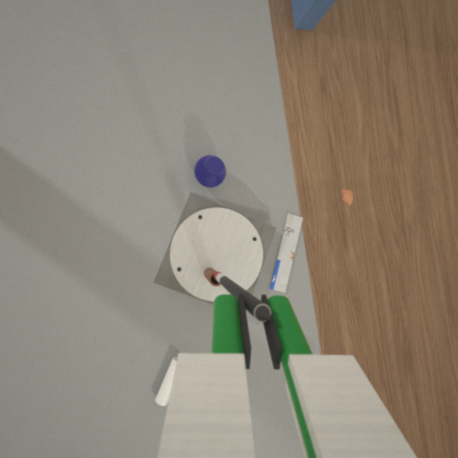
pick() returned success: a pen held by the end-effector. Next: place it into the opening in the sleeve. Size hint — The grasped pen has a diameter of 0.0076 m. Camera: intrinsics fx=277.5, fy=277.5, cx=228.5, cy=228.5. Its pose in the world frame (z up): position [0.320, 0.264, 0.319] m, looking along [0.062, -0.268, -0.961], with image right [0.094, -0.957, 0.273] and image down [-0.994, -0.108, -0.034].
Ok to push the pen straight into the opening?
No. Move the pen 4.5 mm down in the image. Then guide it straight in.
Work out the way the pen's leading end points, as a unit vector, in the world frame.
[0.00, -0.10, -0.99]
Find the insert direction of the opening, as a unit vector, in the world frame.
[-0.04, -0.13, -0.99]
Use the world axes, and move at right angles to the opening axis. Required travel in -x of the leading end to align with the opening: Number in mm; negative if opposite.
4.5
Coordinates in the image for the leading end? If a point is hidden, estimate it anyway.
(218, 275)
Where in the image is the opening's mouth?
(216, 279)
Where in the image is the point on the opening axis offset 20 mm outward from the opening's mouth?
(218, 281)
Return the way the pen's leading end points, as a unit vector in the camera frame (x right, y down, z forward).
[-0.17, 0.05, 0.98]
